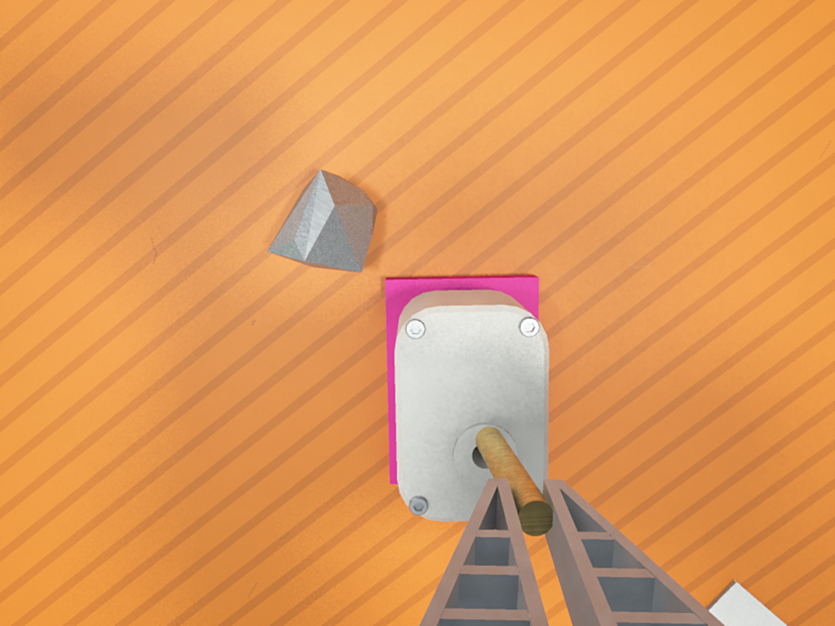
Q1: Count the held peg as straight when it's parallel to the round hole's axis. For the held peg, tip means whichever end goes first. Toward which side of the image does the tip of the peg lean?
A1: Left
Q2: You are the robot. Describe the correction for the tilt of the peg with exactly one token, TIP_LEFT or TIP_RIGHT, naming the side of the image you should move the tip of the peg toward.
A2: TIP_RIGHT
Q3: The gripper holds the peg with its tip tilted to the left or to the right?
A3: The tip is tilted to the left.
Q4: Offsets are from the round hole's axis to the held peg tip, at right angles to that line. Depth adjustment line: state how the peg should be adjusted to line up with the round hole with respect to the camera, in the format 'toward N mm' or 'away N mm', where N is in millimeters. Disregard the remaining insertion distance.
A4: away 8 mm
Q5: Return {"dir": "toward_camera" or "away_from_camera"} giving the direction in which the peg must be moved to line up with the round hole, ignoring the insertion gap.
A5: {"dir": "away_from_camera"}
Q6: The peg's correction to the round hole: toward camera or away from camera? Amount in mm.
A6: Away from camera, 8 mm.
